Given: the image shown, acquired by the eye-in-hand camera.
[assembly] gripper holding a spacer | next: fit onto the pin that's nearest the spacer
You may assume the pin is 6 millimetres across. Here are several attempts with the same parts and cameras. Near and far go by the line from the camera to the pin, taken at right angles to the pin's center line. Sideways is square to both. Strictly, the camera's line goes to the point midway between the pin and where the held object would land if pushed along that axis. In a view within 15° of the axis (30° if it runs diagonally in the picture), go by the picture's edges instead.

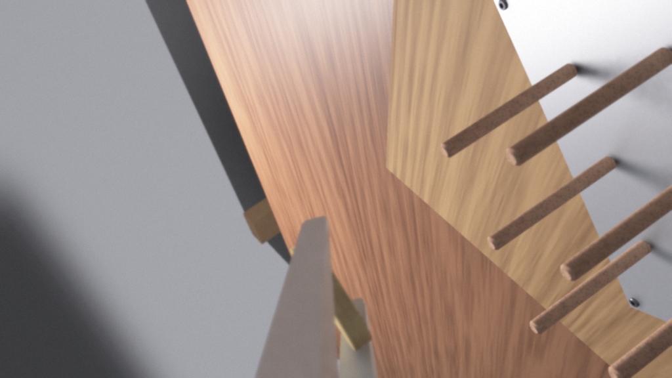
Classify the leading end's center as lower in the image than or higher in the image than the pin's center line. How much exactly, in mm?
Lower, 3 mm

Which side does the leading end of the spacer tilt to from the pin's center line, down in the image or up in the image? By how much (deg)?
0°
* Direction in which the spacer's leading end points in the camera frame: [0.83, -0.53, 0.17]

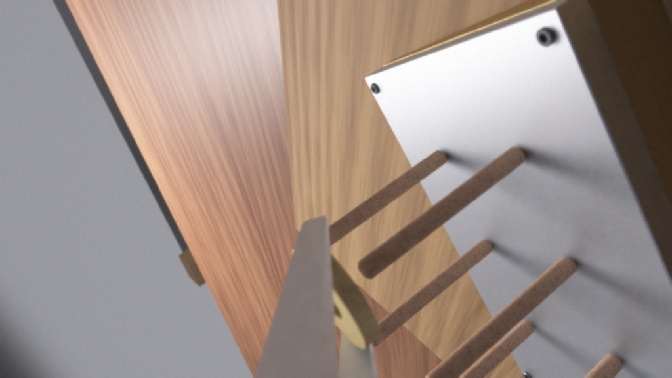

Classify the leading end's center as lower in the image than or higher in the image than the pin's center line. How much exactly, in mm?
0 mm

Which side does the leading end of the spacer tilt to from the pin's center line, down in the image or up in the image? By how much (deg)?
0°

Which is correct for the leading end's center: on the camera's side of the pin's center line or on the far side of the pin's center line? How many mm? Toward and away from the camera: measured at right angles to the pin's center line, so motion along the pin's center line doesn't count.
0 mm
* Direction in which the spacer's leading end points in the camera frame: [0.79, -0.54, 0.29]

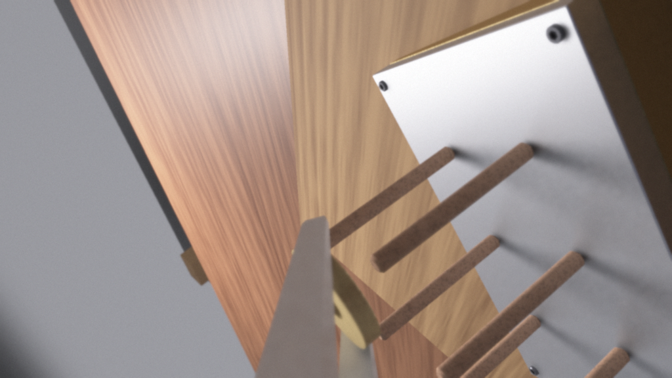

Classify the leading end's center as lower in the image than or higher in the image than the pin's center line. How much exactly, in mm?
Higher, 1 mm

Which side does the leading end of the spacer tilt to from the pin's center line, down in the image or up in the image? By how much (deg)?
0°

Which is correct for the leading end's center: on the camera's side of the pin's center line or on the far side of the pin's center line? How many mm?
Camera's side, 1 mm
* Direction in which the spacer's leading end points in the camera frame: [0.79, -0.55, 0.29]

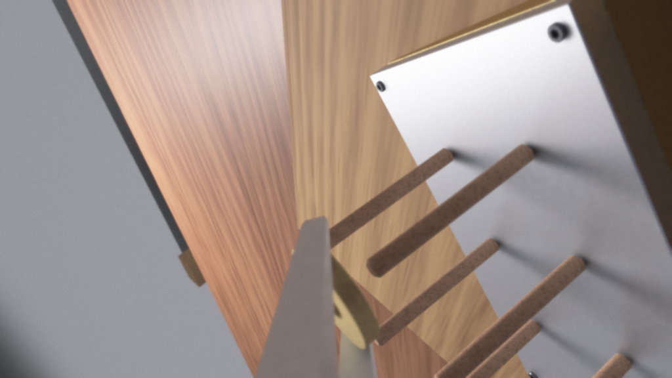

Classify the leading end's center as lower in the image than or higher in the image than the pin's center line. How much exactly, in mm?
Higher, 1 mm

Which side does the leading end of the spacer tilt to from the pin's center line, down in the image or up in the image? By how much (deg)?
0°

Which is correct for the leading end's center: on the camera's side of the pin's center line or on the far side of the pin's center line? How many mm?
Far side, 2 mm
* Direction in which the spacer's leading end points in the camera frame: [0.79, -0.54, 0.29]

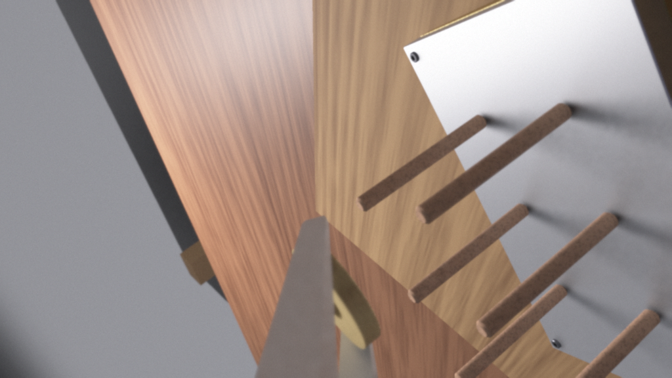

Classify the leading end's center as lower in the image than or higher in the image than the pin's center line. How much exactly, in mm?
Lower, 3 mm

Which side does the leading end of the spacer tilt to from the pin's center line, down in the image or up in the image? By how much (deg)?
0°

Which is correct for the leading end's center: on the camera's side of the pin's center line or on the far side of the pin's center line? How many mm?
Far side, 1 mm
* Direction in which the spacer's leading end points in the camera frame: [0.79, -0.54, 0.29]
